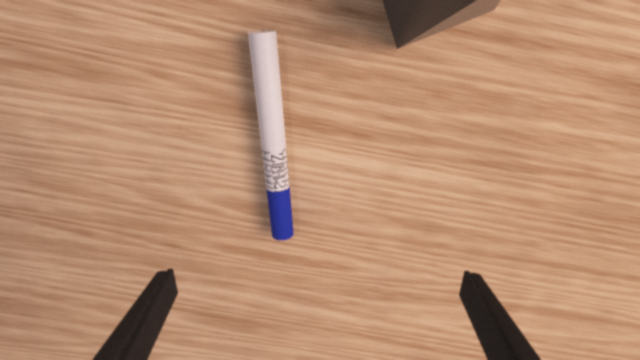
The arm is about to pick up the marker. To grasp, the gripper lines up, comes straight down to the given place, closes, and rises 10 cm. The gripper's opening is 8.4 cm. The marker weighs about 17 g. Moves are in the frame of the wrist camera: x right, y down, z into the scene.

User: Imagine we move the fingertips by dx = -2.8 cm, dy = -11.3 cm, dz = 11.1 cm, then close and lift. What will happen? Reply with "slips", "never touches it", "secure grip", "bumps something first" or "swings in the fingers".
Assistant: secure grip
